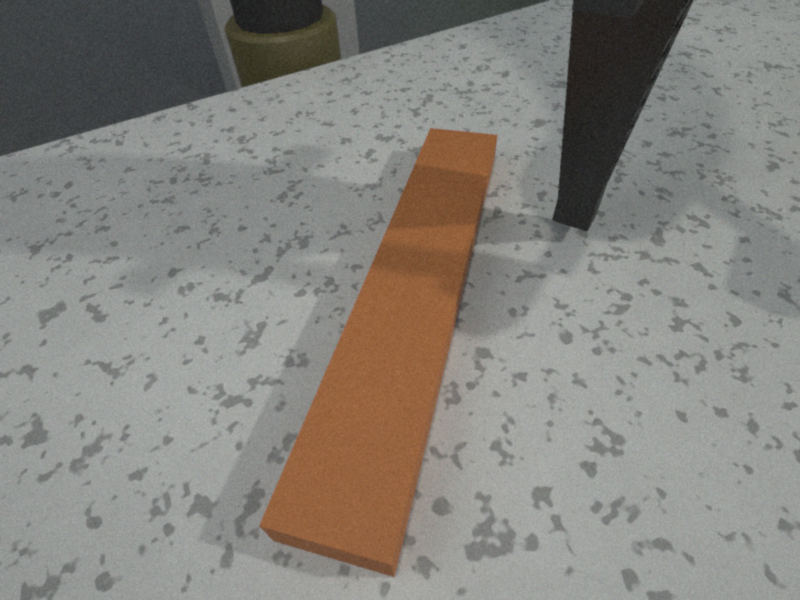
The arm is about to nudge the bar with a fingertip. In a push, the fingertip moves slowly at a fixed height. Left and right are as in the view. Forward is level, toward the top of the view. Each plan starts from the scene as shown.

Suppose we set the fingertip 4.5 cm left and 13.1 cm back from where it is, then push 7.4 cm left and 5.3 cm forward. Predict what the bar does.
It slides, and turns clockwise by about 30° (seen from above).

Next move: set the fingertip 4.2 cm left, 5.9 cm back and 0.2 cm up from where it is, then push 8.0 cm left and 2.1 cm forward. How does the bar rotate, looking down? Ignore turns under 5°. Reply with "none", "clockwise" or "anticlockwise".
clockwise

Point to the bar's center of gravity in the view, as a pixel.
(418, 278)

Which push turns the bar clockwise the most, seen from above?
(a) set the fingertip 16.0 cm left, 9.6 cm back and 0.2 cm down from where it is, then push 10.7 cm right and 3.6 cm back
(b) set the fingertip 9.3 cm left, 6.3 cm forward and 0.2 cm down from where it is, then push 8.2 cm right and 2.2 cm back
(b)

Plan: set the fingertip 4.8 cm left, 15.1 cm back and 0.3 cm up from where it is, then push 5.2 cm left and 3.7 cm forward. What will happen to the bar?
It slides, and turns clockwise by about 15° (seen from above).

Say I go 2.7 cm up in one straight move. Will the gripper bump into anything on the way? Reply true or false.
false

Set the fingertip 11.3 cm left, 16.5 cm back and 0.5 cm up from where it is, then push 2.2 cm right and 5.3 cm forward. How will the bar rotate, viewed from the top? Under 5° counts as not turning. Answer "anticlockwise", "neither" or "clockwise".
neither

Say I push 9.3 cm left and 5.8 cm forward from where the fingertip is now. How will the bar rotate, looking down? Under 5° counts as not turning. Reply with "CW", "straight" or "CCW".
CCW

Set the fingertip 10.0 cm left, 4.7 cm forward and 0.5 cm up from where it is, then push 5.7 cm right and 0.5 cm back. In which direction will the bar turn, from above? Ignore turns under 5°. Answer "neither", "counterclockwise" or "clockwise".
clockwise

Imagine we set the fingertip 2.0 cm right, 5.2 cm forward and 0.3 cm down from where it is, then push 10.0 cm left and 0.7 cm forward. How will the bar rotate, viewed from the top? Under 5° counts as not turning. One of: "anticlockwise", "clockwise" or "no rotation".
anticlockwise

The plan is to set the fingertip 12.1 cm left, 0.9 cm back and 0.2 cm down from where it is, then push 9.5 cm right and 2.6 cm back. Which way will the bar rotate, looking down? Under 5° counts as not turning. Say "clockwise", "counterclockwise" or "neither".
clockwise
